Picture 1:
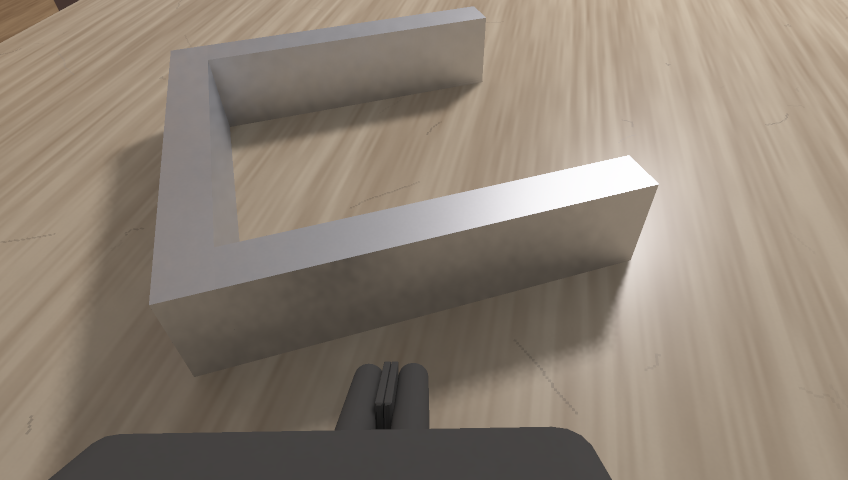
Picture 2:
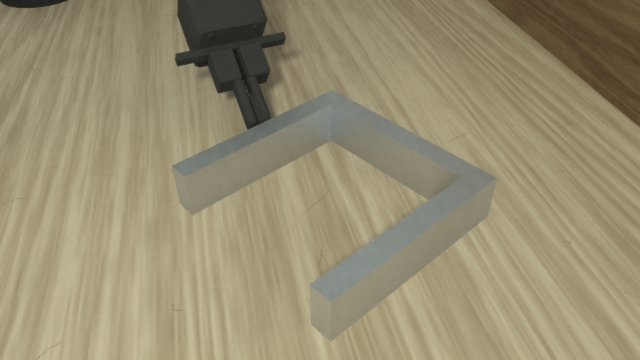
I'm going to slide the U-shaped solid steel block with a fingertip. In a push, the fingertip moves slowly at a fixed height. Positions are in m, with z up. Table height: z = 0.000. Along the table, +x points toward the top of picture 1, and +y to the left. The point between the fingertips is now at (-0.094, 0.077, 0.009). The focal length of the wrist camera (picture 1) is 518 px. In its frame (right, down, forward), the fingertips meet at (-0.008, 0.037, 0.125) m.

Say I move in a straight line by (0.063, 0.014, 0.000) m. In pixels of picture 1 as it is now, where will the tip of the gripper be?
(358, 219)

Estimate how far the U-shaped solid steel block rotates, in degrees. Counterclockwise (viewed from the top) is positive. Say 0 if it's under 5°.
0

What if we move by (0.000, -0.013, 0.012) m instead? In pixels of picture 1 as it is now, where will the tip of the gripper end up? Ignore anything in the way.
(447, 366)

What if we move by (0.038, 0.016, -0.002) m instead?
(343, 281)

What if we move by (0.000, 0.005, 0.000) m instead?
(371, 393)

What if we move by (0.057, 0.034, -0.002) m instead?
(294, 238)
